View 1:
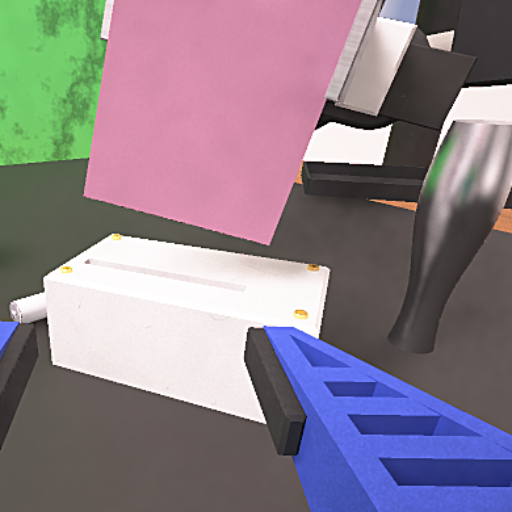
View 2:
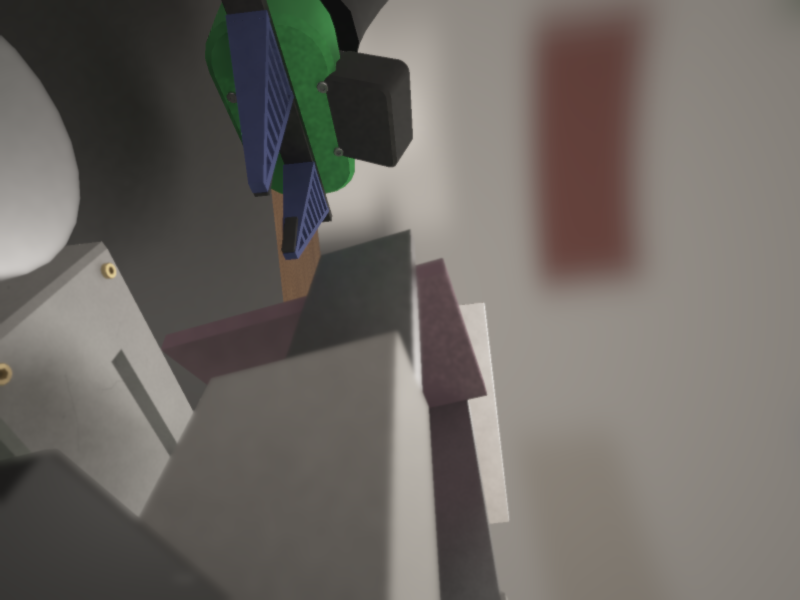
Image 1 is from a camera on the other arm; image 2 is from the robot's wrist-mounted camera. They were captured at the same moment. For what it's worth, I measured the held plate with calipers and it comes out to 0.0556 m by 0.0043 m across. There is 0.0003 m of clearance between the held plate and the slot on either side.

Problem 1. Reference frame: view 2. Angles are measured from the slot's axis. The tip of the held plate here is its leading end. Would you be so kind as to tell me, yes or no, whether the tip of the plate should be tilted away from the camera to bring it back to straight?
No

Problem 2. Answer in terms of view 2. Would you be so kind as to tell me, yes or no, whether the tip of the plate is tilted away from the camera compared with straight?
Yes

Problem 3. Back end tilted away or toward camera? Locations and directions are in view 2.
toward

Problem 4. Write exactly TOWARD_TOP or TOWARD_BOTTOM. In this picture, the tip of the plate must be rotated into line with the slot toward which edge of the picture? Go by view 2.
TOWARD_TOP

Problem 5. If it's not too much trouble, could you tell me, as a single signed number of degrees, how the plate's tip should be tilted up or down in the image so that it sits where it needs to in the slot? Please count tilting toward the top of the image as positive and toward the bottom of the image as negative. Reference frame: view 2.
+6°

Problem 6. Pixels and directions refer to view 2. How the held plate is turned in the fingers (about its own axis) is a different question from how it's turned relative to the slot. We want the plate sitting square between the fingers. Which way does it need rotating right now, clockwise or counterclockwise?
It needs rotating clockwise, by 16°.

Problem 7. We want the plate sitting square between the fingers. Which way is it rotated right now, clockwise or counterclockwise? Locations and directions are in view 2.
Right now it's rotated counterclockwise, by 16°.

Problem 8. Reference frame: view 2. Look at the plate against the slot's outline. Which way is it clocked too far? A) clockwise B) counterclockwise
B

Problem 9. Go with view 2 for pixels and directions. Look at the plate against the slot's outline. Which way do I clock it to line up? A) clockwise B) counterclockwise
A

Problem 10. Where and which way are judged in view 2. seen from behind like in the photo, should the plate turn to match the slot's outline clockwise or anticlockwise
clockwise

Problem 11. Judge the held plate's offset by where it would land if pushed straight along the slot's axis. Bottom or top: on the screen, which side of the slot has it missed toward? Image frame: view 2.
top

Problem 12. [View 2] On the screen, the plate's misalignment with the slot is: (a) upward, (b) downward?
(a) upward
